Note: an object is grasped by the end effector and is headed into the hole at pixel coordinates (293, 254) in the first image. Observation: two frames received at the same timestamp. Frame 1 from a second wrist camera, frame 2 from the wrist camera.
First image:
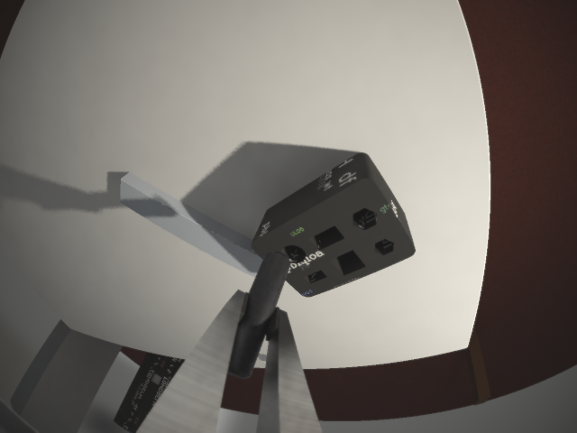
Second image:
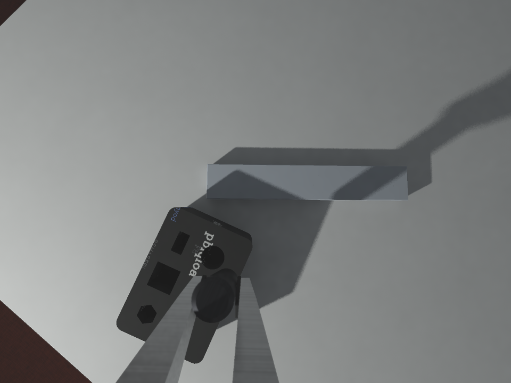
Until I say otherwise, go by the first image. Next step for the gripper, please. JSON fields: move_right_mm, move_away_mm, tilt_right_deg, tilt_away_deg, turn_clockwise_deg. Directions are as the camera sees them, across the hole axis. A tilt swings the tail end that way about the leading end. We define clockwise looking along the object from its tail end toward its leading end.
{"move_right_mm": 8.2, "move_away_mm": 13.1, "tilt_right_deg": 4, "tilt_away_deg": -11, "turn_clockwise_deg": 0}
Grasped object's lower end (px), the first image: (278, 257)
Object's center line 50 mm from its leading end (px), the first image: (247, 337)
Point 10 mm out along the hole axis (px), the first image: (290, 265)
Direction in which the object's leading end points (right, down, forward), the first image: [0.27, -0.67, 0.69]
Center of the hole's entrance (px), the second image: (212, 257)
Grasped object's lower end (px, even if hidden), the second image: (226, 281)
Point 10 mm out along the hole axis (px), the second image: (210, 260)
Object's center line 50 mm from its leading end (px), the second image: (217, 292)
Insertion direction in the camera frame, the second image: [-0.03, 0.07, 1.00]
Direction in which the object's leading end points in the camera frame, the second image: [-0.04, 0.26, 0.96]
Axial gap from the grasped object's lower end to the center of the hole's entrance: 19.2 mm
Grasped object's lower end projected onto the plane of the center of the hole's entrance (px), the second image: (228, 272)
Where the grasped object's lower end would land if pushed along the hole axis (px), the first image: (285, 236)
